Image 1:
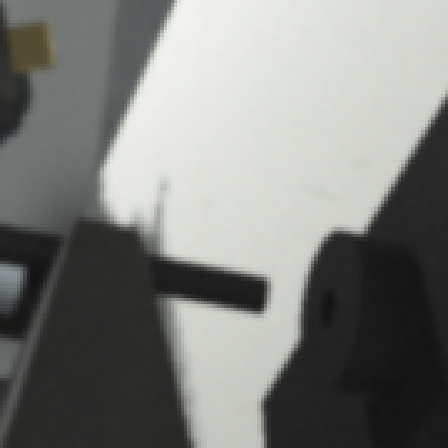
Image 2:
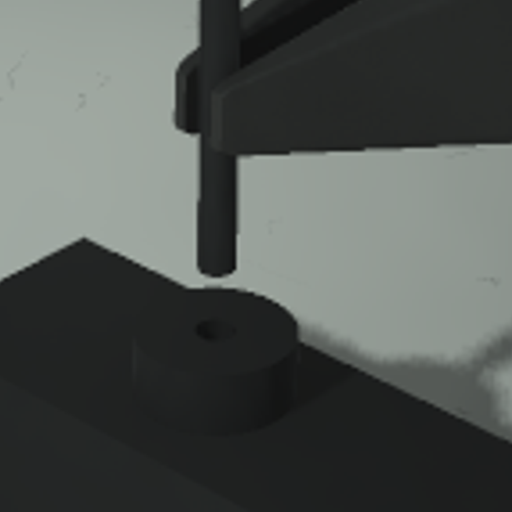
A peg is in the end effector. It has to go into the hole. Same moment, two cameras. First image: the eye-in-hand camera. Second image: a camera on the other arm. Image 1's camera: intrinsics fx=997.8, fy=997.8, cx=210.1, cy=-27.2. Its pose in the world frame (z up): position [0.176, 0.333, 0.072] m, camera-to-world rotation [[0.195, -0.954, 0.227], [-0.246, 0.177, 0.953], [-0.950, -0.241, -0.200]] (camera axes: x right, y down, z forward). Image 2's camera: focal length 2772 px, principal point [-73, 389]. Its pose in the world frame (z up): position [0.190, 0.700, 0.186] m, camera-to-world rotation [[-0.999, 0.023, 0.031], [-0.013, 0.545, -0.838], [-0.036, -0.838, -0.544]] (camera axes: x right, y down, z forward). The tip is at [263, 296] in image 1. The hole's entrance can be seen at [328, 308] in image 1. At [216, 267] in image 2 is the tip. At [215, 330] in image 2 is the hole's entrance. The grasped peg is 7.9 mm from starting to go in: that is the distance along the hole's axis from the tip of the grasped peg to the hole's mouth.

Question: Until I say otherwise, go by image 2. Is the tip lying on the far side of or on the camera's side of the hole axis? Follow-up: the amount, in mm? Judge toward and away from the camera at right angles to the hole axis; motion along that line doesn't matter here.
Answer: 0.0 mm

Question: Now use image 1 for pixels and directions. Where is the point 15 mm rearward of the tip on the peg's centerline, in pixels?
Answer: [135, 270]

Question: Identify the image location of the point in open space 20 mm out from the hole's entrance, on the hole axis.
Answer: [160, 276]

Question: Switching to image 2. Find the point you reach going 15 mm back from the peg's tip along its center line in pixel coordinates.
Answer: [218, 141]

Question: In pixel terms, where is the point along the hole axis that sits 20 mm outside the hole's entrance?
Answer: [219, 165]

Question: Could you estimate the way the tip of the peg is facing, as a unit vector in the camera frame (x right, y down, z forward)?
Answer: [0.05, 0.84, 0.55]

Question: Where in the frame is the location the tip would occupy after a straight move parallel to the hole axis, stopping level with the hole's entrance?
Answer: [215, 330]

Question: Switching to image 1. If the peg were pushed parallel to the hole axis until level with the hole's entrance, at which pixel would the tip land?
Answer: [328, 308]
